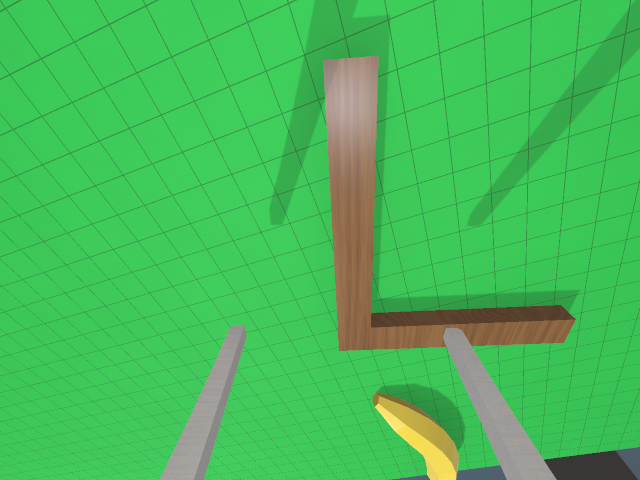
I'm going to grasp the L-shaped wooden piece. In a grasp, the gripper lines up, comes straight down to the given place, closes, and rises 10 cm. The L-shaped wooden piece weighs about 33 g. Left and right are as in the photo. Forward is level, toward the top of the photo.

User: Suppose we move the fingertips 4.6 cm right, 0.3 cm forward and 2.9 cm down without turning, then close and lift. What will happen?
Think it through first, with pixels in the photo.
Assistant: Open fingertips: (345, 285) and (513, 286)
Their height above the table: 0.7 cm
Way in: a finger hits the L-shaped wooden piece at (336, 293).
Answer: A finger hits the L-shaped wooden piece on the way in.
